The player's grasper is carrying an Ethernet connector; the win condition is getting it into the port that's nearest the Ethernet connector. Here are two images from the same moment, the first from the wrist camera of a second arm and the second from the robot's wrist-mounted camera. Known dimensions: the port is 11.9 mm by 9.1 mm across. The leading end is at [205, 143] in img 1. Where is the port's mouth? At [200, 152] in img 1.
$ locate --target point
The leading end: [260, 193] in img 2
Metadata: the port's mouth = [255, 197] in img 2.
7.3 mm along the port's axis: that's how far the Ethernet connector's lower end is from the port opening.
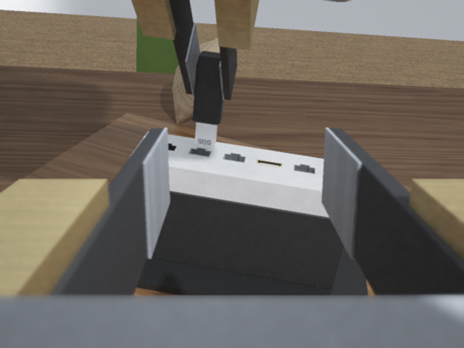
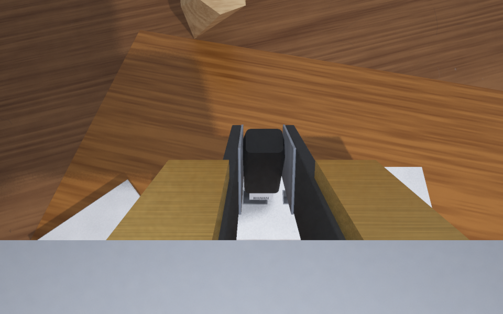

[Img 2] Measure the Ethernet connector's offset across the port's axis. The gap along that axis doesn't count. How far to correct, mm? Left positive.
2.9 mm

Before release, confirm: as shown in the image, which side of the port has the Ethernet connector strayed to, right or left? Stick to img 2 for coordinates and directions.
Right

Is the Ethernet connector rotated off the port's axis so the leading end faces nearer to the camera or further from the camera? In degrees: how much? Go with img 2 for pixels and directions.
0.0 deg

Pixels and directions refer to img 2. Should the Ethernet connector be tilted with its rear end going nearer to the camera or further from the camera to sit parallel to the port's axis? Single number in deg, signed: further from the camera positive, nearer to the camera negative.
0.0

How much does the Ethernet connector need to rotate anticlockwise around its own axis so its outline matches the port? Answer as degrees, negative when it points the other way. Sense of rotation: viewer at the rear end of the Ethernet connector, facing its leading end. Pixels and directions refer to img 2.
0.0
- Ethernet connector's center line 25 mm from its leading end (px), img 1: [208, 103]
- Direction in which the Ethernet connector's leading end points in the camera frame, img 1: [-0.10, 0.86, 0.49]
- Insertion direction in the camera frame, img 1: [-0.10, 0.86, 0.49]
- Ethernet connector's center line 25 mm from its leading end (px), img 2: [262, 172]
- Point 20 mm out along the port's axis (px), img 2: [255, 181]
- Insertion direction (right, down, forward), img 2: [0.00, 0.46, 0.89]
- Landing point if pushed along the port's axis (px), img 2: [260, 198]
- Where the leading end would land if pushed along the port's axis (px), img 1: [204, 154]
